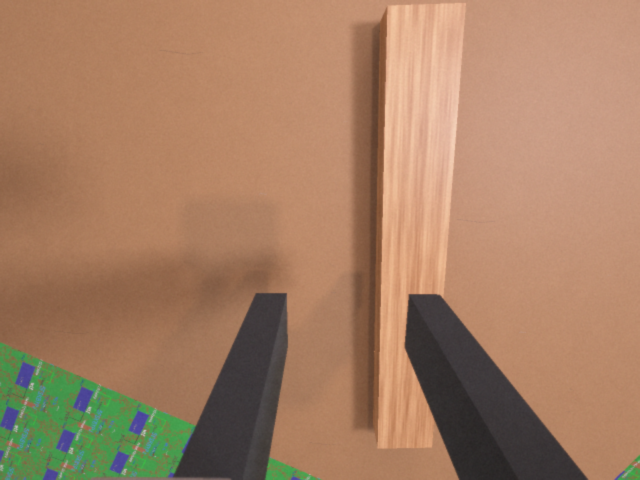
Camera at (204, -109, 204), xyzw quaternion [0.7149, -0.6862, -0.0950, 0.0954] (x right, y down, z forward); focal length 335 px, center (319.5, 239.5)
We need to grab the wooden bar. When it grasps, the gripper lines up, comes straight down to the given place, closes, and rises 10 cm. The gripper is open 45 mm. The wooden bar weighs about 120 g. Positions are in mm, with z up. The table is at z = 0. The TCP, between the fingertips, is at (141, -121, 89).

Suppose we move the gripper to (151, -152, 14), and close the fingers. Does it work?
No.

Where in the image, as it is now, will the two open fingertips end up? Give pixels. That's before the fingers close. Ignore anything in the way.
(353, 243) and (429, 243)

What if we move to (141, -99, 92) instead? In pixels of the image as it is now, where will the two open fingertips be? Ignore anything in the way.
(229, 320) and (349, 320)

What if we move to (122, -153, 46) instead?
(356, 312) and (443, 313)

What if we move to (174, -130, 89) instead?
(314, 236) and (440, 237)

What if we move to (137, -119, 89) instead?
(282, 326) and (399, 327)
